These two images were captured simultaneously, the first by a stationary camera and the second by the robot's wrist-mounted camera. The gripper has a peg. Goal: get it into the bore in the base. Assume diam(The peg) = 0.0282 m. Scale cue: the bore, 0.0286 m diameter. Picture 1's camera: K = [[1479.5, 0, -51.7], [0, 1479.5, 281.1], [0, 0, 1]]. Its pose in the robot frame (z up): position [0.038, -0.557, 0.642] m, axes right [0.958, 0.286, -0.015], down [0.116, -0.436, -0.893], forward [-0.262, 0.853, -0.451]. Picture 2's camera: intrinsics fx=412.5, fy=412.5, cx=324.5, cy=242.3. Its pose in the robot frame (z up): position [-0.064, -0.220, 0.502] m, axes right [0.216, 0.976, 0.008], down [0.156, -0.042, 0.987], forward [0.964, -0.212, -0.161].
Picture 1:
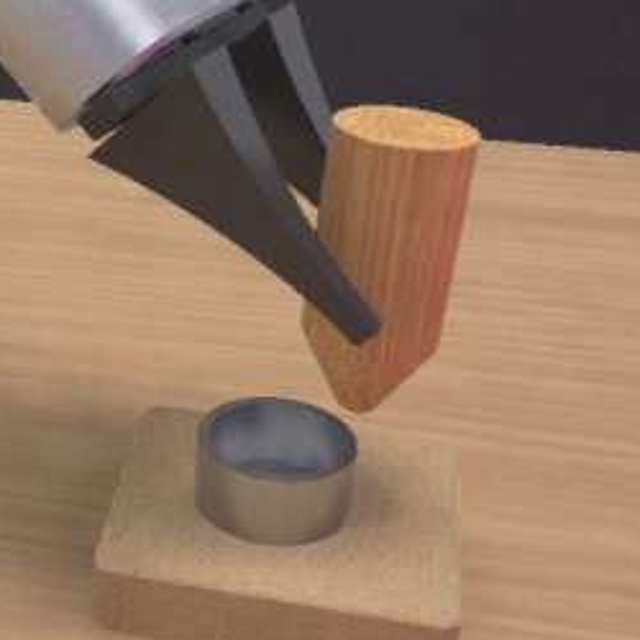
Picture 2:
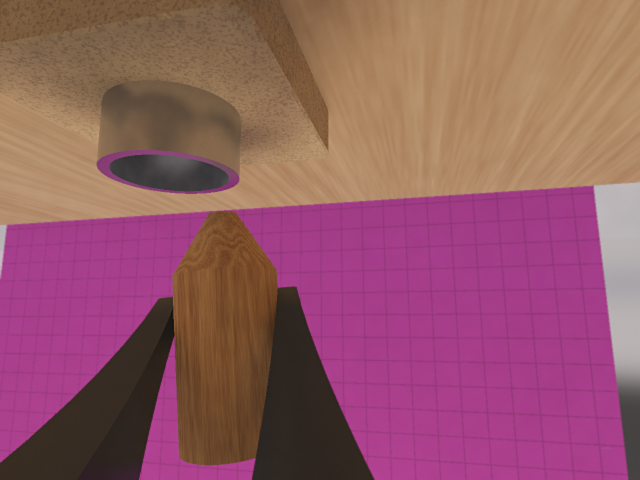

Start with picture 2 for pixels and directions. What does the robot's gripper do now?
Swing the peg's back end 5° left, pivoting on its tip. Shift the peg 13 mm left and 10 mm toward the camera. Then push it straight in.
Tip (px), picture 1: (356, 404)
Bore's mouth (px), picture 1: (276, 437)
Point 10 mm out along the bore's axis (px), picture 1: (280, 397)
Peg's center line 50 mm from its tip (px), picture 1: (395, 184)
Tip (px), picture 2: (222, 214)
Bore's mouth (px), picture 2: (172, 175)
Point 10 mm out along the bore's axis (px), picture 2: (170, 213)
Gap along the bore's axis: 7 mm
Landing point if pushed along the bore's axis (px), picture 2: (223, 190)
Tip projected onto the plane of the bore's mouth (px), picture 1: (352, 431)
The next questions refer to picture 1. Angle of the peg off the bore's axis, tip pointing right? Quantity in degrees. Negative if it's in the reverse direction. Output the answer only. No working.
-3
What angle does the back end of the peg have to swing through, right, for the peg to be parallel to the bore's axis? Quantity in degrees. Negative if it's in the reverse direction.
-3
